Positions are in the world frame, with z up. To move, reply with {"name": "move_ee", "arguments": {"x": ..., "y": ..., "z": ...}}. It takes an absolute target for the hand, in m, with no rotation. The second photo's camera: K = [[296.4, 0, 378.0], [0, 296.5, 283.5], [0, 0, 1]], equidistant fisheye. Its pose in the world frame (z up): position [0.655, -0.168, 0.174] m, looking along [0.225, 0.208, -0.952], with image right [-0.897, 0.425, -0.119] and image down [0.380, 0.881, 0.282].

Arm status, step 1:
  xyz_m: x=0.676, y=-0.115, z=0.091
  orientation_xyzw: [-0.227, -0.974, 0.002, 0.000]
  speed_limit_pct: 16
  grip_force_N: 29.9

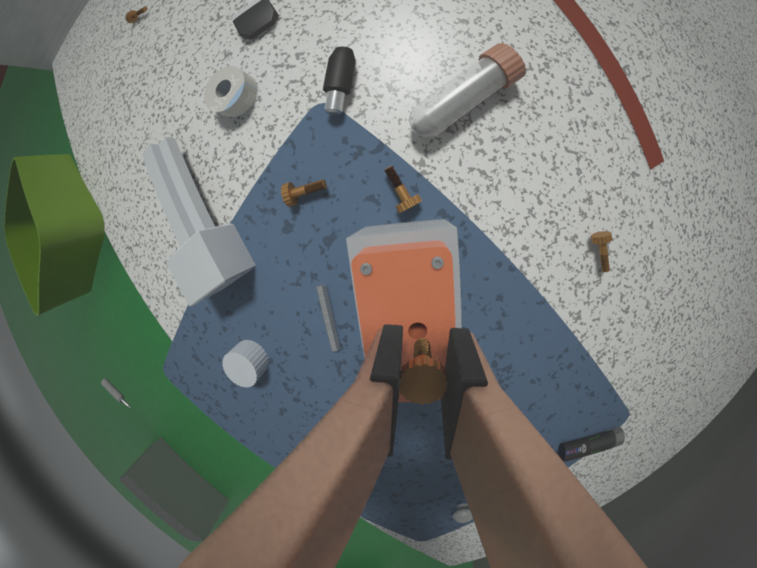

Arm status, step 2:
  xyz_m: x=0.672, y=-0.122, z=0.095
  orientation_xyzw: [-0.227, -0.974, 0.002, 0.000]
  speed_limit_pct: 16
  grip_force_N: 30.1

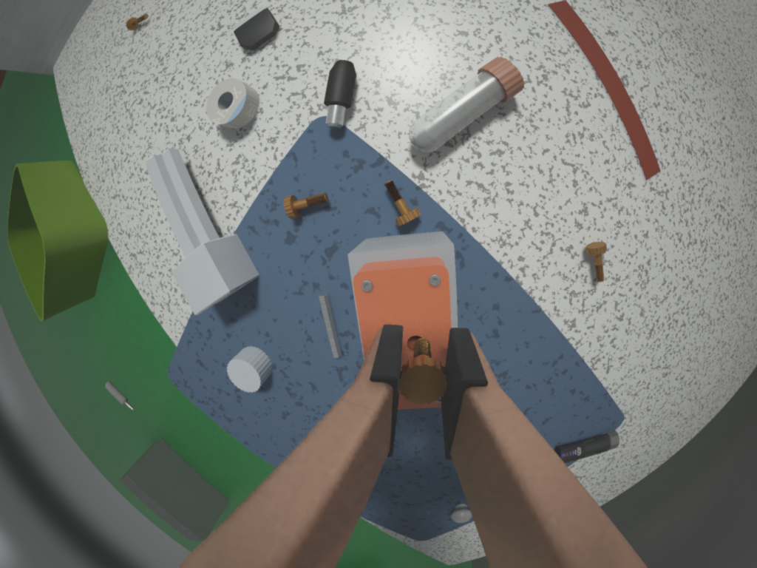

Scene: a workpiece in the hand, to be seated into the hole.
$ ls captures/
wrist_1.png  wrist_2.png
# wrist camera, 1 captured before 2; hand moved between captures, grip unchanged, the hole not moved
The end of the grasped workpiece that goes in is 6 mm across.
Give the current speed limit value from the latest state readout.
16%

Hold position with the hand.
{"name": "move_ee", "arguments": {"x": 0.672, "y": -0.122, "z": 0.095}}
